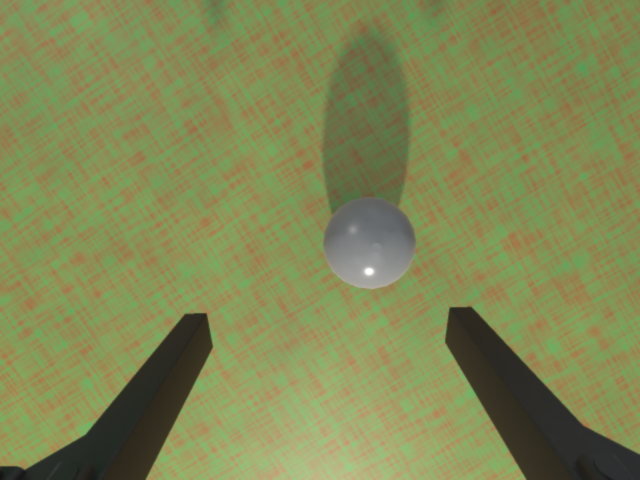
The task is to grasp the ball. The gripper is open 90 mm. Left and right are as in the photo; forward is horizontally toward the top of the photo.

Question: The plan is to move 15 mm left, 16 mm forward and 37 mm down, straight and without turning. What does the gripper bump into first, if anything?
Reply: The ball

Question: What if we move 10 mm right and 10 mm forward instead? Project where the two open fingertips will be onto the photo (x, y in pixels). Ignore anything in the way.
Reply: (235, 305) and (474, 300)

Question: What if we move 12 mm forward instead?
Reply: (209, 300) and (447, 294)

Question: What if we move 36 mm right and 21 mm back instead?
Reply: (303, 383) and (539, 378)

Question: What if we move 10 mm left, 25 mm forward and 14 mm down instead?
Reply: (196, 260) and (410, 255)
